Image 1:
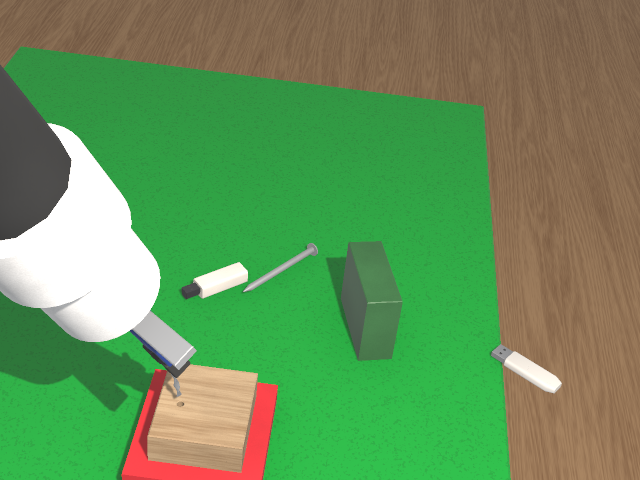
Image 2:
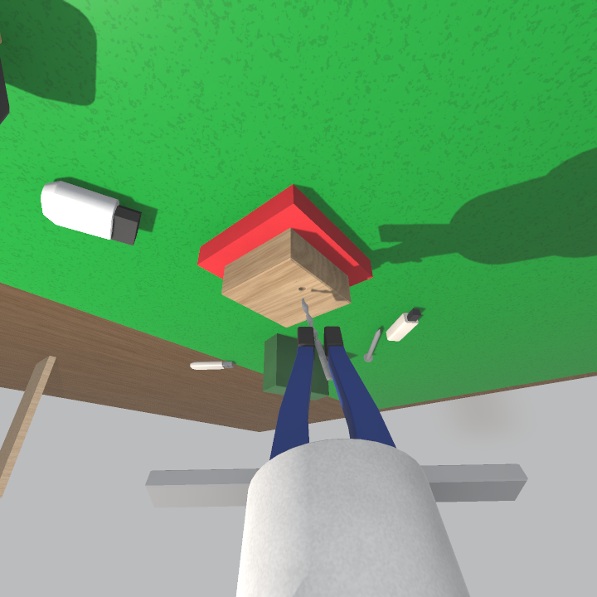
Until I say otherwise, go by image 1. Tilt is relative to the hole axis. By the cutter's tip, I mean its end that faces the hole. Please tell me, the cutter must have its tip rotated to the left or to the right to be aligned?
To the left.
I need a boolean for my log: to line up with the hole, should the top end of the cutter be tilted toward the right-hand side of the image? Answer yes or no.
yes
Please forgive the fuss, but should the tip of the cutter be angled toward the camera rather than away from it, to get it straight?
No
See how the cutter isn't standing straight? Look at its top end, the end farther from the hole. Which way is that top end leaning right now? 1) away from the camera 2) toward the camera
1
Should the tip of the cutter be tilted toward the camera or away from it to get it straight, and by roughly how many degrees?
Away from the camera, 9.8°
